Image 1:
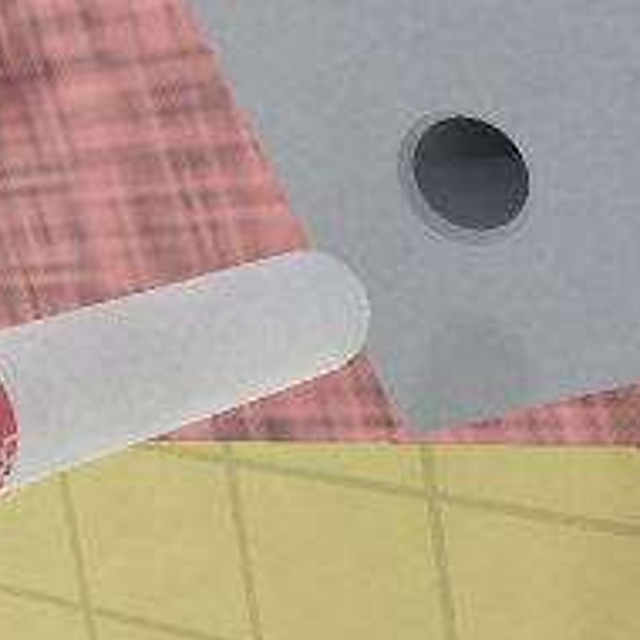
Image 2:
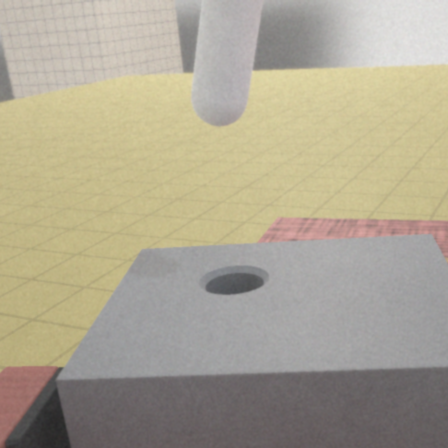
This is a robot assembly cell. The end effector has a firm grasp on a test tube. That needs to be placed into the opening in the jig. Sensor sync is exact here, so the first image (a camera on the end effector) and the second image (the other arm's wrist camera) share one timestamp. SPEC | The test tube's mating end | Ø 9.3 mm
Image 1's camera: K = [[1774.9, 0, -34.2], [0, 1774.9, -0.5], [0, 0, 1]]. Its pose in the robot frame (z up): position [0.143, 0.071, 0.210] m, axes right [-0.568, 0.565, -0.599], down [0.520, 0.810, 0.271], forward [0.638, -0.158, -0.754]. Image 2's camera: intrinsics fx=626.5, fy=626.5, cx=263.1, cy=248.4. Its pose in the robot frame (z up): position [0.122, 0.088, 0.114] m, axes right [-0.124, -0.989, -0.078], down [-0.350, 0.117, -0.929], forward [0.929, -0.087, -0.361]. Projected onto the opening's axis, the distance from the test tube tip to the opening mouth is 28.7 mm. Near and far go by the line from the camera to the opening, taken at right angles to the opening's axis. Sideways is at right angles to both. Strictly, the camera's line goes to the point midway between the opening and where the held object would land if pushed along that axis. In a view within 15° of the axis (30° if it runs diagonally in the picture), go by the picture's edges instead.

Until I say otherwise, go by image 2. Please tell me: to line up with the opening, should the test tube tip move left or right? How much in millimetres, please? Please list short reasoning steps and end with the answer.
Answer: Tip at (215, 125), opening at (234, 279)
Gap along the axis ≈ 28.7 mm
Pushed straight in, it lands at (232, 282)
Its miss has a component of 1.9 px left
Scale that way ≈ 5.46 px/mm
Offset = 1.9 / 5.46 = 0.3 mm
Answer: Right, 0.3 mm

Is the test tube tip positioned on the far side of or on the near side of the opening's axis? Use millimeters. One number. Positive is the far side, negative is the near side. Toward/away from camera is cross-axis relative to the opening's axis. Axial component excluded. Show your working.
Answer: Image 2: tip at (215, 125), opening at (234, 279)
Image 1: tip at (338, 302), opening at (465, 178)
Let g be the gap along the axis, d the offset away from image 2's camera, and s the offset to the right in image 2
s ≈ -0.4 mm
In image 2 it looks 25.7 mm out along the axis: 0.92 g + 0.4 d = 25.7
In image 1 it looks 13.6 mm out along the axis: 0.51 g + 0.84 d - 0.16 s = 13.6
Solving: g = 28.4 mm, d = -1.1 mm
Answer: -1.1

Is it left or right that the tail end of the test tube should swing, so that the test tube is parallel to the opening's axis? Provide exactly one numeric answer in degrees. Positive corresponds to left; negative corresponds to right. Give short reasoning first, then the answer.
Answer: Tip at (215, 125)
10 mm back along its center line: (224, 63)
If it were straight, that would be at (209, 62)
The difference has a component of 14.8 px right
At about 6.27 px/mm, that's 14.8 / 6.27 = 2.4 mm
Its tail end leans asin(2.4 / 10) = 14° that way, so its tip points left
Answer: 14

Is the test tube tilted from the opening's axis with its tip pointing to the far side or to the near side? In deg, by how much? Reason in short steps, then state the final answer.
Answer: Tip at (215, 125)
10 mm back along its center line: (224, 63)
If it were straight, that would be at (209, 62)
The difference has a component of 0.2 px to the near side
At about 0.5 px/mm, that's 0.2 / 0.5 = 0.4 mm
Its tail end leans asin(0.4 / 10) = 2° that way, so its tip points to the far side
Answer: Far side, 2°

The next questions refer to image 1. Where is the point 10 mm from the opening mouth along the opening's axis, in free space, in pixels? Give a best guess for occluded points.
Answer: (420, 218)

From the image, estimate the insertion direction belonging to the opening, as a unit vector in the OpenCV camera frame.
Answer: [0.60, -0.27, 0.75]

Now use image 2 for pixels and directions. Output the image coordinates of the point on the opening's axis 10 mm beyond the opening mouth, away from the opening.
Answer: (228, 228)

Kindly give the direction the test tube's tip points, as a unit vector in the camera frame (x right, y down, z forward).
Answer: [-0.16, 0.91, 0.38]

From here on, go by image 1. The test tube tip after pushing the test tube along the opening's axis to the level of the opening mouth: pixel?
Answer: (480, 174)

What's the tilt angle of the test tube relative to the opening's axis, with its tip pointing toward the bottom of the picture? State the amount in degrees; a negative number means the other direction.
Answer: 13
